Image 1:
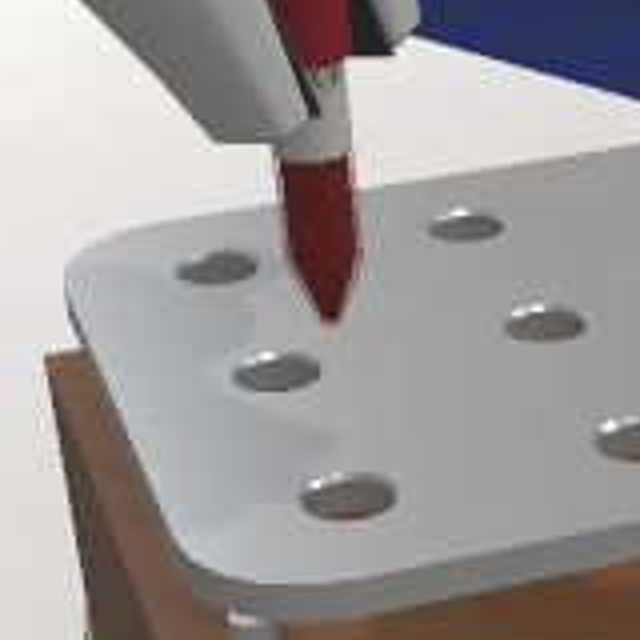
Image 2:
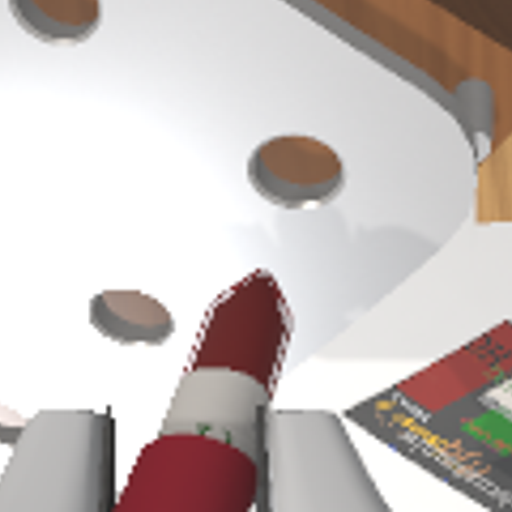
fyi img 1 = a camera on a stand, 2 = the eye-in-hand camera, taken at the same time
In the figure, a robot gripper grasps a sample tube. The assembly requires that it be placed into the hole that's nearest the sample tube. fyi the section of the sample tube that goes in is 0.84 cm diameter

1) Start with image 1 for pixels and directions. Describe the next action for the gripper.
It's lined up and straight, so push it straight in.
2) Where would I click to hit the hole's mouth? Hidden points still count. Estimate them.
(349, 496)
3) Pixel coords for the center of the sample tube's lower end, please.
(331, 324)
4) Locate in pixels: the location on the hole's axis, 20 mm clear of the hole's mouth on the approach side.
(332, 334)
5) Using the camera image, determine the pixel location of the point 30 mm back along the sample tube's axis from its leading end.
(302, 56)
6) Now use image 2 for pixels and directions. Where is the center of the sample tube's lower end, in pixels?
(263, 275)
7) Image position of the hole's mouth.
(296, 172)
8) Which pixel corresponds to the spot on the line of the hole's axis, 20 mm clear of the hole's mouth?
(266, 269)
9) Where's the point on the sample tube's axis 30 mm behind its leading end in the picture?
(197, 469)
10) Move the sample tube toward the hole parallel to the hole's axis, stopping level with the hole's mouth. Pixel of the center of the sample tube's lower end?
(296, 172)
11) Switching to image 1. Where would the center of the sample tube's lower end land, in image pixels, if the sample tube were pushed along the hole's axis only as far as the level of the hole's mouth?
(349, 495)
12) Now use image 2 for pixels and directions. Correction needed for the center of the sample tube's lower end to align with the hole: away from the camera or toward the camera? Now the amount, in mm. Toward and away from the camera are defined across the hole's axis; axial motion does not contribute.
0.0 mm
